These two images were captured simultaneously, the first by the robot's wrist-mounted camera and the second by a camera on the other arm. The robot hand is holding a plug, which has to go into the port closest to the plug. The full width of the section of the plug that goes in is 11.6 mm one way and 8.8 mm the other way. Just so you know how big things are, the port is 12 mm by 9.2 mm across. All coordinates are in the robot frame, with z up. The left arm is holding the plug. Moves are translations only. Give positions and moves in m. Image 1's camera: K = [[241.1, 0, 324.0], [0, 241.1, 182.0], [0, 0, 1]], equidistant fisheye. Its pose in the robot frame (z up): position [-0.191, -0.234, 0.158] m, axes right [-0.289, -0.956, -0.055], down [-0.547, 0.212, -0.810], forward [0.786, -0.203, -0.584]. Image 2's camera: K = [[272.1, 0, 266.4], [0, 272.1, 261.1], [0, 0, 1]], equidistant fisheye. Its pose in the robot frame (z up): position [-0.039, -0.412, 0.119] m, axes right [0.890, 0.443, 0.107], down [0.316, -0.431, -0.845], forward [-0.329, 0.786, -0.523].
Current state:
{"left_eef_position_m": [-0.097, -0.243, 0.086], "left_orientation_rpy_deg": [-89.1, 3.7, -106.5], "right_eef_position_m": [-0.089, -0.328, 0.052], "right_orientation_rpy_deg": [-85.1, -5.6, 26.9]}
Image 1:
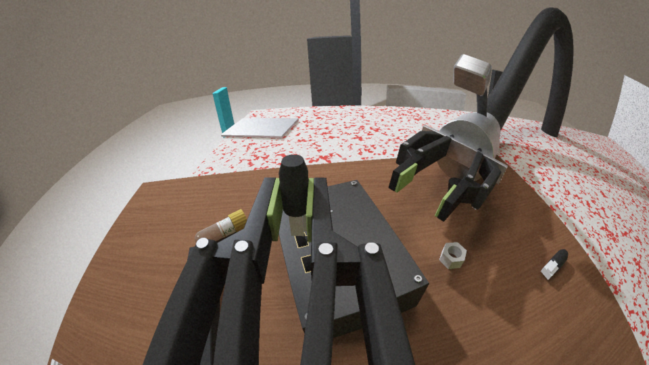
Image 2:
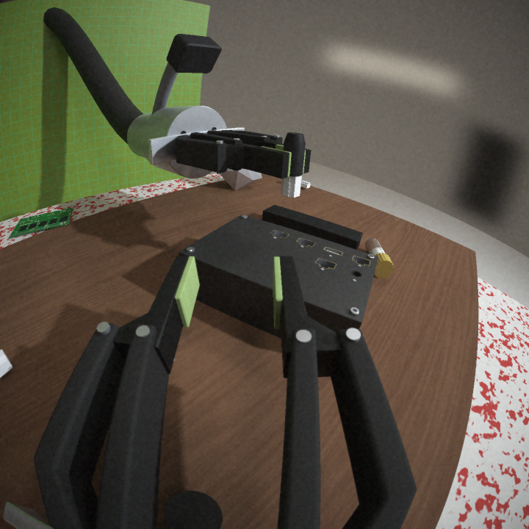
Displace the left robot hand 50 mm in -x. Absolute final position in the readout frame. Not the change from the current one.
[-0.147, -0.243, 0.086]

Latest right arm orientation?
[-85.1, -5.6, 26.9]
